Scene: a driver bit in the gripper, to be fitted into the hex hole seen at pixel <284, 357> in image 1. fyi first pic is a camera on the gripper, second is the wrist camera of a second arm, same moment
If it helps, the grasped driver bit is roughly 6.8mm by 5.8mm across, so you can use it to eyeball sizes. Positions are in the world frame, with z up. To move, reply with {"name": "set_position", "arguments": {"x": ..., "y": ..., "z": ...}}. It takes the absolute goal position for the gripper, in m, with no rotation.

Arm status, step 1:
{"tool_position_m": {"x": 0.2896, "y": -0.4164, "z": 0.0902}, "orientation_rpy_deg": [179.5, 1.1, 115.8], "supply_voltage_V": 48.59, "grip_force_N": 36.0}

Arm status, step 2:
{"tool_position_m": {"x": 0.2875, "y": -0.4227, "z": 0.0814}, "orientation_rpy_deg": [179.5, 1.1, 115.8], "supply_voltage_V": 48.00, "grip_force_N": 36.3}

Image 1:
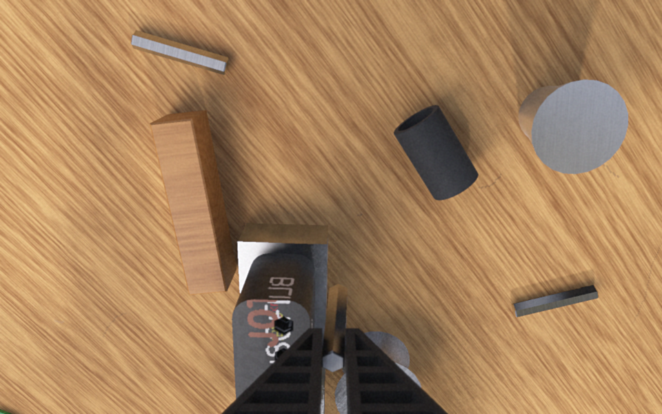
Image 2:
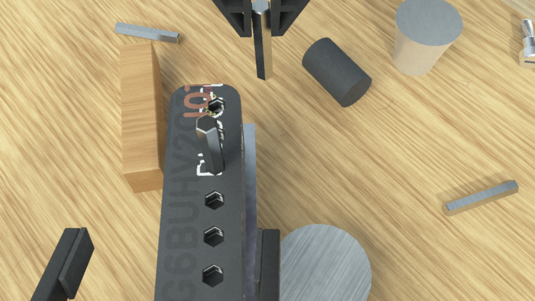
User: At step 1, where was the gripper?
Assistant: {"x": 0.2896, "y": -0.4164, "z": 0.0902}
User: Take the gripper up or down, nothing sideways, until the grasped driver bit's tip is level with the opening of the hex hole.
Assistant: {"name": "set_position", "arguments": {"x": 0.2875, "y": -0.4227, "z": 0.0811}}
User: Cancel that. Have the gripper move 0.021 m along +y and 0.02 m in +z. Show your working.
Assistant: Now at {"x": 0.2875, "y": -0.4227, "z": 0.0814}
Move by {"x": 0.0000, "y": 0.0210, "z": 0.0200}
x: 0.2875 + 0.0000 = 0.2875
y: -0.4227 + 0.0210 = -0.4017
z: 0.0814 + 0.0200 = 0.1014
Final answer: {"name": "set_position", "arguments": {"x": 0.2875, "y": -0.4017, "z": 0.1014}}
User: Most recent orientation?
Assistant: [179.5, 1.1, 115.8]
